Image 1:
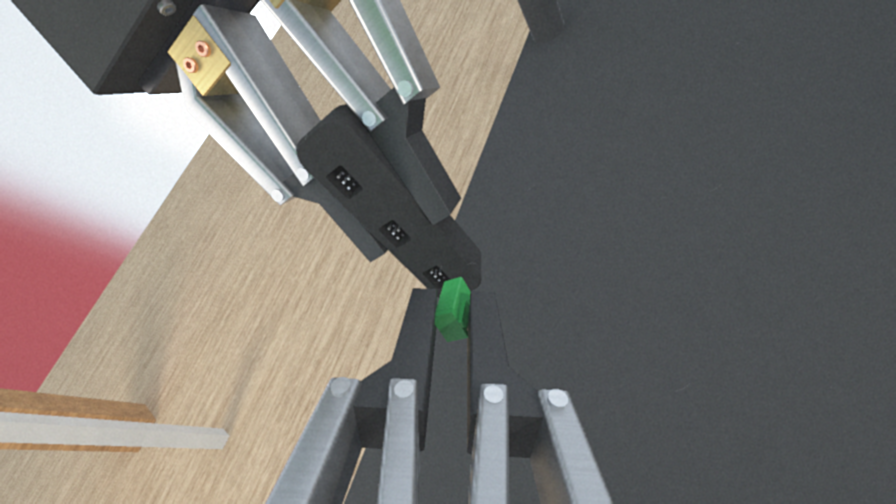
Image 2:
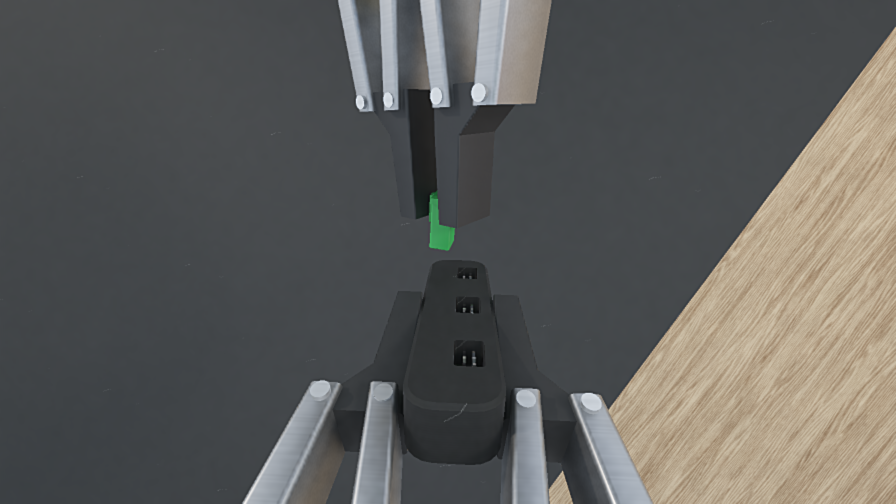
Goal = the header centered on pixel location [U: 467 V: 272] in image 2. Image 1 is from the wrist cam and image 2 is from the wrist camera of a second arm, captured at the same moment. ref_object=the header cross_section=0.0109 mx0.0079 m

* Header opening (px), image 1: (437, 277)
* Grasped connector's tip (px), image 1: (458, 289)
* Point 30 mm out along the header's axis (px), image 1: (428, 336)
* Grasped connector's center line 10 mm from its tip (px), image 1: (454, 307)
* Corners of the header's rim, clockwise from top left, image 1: (421, 273), (436, 264), (453, 282), (438, 289)
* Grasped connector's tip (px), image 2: (441, 243)
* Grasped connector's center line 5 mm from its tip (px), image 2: (442, 231)
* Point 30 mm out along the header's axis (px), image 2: (470, 196)
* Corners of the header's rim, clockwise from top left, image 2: (457, 267), (477, 267), (478, 279), (457, 278)
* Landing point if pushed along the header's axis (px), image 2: (441, 270)
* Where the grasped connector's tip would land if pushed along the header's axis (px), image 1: (460, 270)
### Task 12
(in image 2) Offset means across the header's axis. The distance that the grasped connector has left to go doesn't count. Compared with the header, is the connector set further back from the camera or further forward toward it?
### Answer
Further back
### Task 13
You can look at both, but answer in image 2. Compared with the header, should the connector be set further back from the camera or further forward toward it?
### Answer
Further forward
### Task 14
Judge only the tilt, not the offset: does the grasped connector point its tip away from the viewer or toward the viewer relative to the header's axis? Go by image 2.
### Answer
Away
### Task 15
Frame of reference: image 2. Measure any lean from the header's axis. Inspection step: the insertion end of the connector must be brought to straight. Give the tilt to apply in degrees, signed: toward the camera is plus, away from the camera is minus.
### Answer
6°
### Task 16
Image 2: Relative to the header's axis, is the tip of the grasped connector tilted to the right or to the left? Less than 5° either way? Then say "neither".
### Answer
neither
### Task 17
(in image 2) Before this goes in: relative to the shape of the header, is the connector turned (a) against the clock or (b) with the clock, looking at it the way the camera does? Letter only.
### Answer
b
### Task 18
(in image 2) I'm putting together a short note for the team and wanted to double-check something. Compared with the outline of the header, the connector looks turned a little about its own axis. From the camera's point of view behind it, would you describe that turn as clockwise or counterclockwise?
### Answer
Clockwise
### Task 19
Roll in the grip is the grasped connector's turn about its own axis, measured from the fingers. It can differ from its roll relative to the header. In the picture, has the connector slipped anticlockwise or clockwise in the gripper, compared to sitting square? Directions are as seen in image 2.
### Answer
anticlockwise
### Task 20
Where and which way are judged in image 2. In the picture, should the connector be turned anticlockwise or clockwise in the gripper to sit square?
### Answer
clockwise
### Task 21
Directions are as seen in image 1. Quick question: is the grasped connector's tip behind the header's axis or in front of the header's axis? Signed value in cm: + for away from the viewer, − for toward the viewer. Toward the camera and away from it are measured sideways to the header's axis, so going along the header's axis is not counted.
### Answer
-0.5
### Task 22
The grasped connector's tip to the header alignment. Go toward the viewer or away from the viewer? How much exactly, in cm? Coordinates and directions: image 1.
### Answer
0.5 cm away
